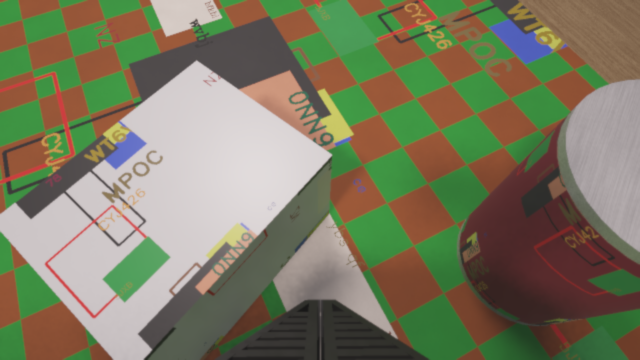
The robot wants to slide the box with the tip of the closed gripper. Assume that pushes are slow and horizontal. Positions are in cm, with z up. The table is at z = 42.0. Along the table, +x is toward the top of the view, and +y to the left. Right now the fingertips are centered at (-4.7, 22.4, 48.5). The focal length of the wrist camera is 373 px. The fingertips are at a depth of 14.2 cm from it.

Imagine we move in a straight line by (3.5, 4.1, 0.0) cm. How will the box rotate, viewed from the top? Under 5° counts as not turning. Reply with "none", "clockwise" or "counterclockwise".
none

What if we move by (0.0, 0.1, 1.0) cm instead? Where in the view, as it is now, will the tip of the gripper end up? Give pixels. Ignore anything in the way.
(318, 314)

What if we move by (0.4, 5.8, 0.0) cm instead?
(168, 306)

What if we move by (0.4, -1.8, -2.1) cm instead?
(362, 314)

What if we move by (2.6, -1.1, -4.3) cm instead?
(342, 273)
